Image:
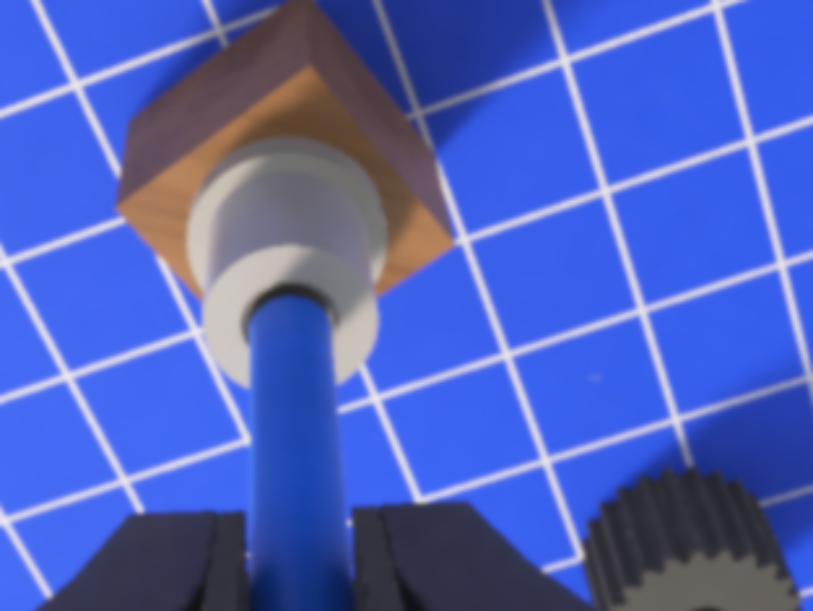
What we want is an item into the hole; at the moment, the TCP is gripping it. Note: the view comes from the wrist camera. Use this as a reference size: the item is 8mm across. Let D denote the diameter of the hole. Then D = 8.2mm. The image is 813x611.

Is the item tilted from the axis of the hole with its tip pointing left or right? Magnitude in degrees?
0°
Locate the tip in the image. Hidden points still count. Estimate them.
(290, 329)
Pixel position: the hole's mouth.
(290, 323)
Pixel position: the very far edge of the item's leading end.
(291, 360)
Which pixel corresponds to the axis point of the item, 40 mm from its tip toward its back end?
(301, 600)
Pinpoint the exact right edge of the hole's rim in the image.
(332, 322)
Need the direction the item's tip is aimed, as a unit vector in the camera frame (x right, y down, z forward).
[-0.02, -0.54, 0.84]
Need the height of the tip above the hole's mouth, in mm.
1.2 mm
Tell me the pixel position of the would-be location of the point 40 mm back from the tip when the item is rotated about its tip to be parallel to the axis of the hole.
(300, 598)
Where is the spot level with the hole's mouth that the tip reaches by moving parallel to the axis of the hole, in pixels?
(290, 323)
